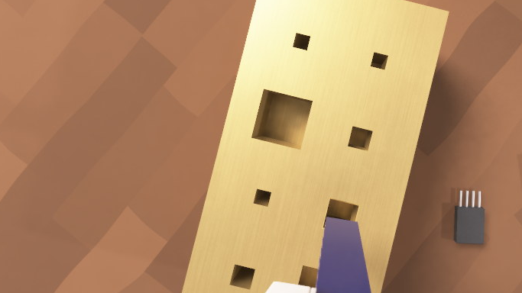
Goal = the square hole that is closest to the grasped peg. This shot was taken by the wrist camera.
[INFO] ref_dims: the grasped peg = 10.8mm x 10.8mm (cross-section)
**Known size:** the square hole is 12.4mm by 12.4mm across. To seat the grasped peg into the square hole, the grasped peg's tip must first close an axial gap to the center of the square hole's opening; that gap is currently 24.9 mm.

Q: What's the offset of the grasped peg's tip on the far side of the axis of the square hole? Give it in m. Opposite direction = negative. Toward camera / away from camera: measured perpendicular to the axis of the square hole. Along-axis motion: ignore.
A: -0.0007
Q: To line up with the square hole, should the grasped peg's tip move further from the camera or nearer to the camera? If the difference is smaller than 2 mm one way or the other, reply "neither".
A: neither
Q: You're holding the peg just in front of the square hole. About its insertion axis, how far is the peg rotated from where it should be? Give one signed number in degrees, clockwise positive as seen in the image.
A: -5°
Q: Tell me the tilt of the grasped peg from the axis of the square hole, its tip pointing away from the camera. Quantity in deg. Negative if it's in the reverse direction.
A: 0
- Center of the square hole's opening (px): [340, 217]
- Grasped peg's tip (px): [339, 235]
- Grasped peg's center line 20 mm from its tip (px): [339, 258]
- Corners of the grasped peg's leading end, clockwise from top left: [326, 216], [357, 221], [352, 253], [321, 248]
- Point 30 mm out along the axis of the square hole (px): [341, 242]
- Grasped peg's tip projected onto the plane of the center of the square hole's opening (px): [339, 215]
